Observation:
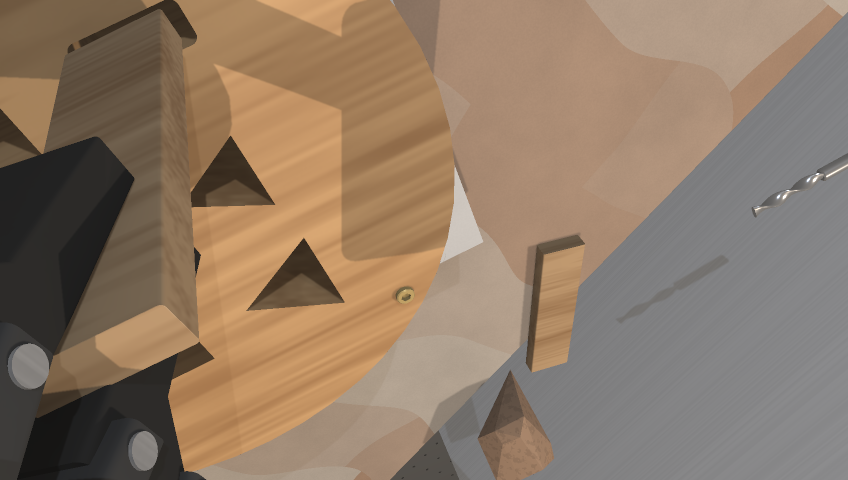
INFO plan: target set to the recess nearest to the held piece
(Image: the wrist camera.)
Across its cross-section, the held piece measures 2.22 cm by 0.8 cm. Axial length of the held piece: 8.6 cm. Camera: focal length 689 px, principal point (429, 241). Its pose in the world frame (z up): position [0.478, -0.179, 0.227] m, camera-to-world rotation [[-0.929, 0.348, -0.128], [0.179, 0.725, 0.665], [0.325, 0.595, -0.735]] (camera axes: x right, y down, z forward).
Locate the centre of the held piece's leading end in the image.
(124, 48)

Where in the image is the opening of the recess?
(133, 44)

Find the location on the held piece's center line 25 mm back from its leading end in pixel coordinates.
(119, 108)

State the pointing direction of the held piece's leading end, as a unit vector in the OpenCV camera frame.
[-0.28, -0.63, 0.72]

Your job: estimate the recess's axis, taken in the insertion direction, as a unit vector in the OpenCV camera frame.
[-0.32, -0.59, 0.74]

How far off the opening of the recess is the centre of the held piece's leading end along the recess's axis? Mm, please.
3.1 mm

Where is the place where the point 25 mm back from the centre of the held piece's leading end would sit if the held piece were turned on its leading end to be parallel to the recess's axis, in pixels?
(124, 102)

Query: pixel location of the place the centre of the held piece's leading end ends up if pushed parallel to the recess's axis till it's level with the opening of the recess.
(124, 42)

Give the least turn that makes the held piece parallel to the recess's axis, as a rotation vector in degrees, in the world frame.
[2, -3, 0]

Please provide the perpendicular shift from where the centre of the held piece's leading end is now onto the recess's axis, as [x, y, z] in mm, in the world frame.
[-1.6, 0.9, 0.0]

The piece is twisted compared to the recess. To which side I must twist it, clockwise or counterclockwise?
Clockwise

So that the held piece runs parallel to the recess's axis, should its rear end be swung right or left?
Right

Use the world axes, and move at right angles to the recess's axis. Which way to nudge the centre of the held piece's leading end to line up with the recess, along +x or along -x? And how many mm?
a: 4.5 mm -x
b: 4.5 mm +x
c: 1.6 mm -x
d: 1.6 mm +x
c

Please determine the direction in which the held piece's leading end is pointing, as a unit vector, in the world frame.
[-0.05, -0.03, -1.00]

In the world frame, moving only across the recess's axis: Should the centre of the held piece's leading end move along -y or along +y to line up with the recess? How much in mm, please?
+y, 0.9 mm

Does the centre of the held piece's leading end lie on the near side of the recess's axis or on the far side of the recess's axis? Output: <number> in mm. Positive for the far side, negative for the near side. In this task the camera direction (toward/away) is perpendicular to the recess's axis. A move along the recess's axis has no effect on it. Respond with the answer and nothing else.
-0.2

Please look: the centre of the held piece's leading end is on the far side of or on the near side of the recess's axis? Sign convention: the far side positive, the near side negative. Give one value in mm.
-0.2

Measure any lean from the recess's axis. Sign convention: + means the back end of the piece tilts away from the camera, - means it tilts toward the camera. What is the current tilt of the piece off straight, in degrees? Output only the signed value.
+3

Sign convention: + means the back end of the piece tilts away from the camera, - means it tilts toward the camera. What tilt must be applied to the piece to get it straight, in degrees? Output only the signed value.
-3
